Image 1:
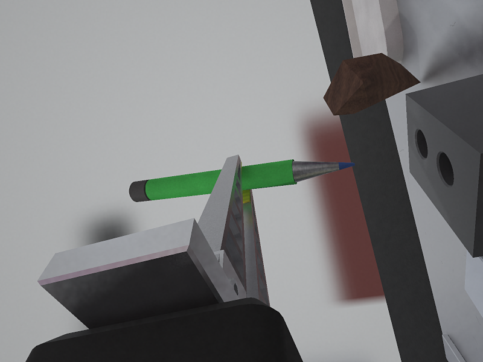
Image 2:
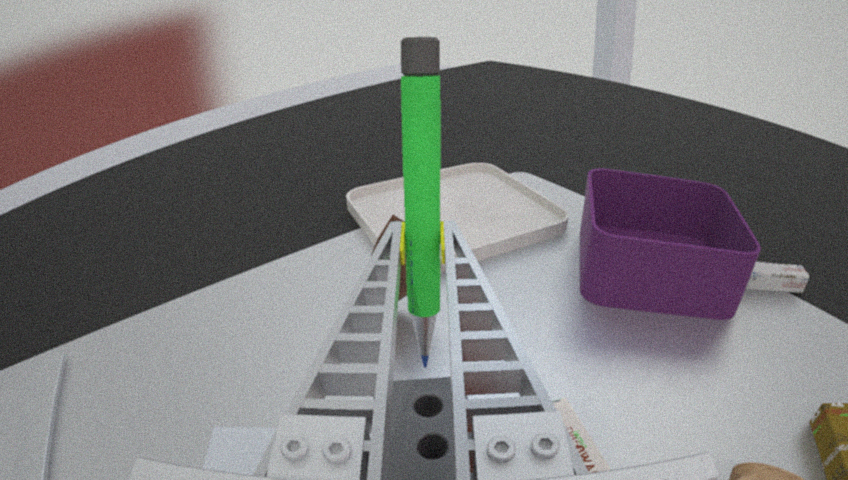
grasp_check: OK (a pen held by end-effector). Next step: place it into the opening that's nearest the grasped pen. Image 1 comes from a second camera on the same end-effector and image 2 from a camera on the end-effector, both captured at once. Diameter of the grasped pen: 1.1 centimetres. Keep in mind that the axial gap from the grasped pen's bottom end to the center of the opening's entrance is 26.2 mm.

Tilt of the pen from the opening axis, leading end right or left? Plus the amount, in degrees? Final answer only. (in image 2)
left, 1°
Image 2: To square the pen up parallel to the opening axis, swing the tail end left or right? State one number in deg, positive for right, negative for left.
-1
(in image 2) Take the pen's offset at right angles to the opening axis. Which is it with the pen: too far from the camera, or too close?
Too close to the camera, 3 mm.
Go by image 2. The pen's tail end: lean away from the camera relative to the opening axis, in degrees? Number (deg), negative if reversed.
+8
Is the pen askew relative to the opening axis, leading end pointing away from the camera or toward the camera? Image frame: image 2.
toward
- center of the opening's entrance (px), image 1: [421, 144]
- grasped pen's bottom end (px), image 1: [354, 164]
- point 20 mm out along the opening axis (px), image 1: [368, 155]
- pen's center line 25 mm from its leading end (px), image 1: [294, 171]
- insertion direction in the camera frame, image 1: [0.95, -0.21, -0.23]
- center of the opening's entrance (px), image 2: [428, 405]
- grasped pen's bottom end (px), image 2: [425, 366]
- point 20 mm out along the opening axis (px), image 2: [426, 372]
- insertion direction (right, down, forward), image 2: [0.02, 0.86, 0.51]
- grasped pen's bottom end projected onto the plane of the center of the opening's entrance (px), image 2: [426, 411]
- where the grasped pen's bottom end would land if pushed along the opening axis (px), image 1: [424, 149]
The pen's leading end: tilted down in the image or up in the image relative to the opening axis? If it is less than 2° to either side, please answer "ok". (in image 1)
down
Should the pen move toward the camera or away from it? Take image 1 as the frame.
away
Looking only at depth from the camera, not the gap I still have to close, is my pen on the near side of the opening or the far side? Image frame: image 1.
It's on the near side.
